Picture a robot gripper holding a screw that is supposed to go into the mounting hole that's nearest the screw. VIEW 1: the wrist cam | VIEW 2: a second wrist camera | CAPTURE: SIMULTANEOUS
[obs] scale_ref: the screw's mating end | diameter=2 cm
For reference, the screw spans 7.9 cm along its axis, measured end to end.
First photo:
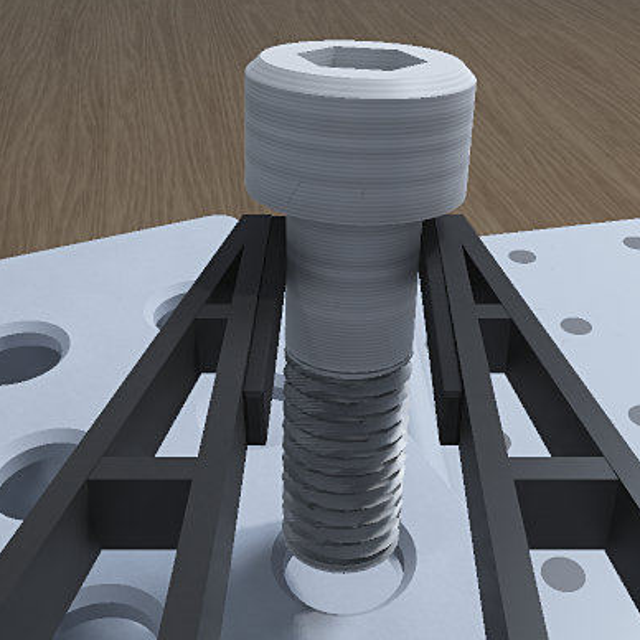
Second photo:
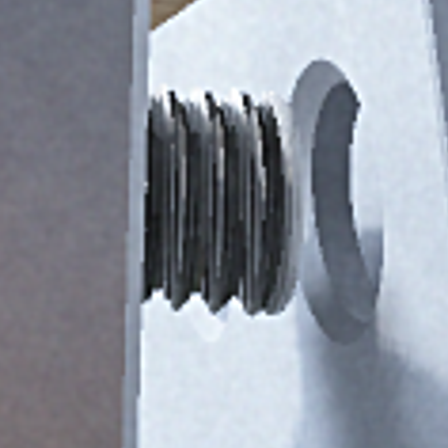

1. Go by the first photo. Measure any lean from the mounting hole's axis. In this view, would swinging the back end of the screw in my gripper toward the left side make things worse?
No
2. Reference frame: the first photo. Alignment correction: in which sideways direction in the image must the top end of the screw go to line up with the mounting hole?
Left
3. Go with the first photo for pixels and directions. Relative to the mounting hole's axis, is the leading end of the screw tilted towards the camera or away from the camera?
Towards
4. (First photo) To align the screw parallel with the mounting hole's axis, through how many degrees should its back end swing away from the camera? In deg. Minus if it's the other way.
-7
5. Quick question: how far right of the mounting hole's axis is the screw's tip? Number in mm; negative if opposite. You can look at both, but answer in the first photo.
-0.5
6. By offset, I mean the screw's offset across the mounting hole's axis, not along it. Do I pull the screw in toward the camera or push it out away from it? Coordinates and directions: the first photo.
Pull it in toward the camera, 0.7 mm.
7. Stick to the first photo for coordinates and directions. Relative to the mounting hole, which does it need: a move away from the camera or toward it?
toward
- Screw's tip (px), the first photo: (340, 534)
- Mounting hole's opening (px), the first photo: (343, 554)
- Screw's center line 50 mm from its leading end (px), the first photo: (352, 257)
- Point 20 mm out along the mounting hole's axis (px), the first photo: (343, 465)
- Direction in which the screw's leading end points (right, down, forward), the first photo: [-0.04, 0.93, 0.37]
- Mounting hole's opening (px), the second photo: (329, 200)
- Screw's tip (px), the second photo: (281, 203)
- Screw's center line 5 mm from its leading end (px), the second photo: (222, 199)
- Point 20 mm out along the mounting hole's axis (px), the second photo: (99, 204)
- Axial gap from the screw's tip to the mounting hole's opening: 3.9 mm
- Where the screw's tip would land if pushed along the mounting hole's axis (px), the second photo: (326, 202)
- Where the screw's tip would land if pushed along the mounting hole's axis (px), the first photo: (340, 551)
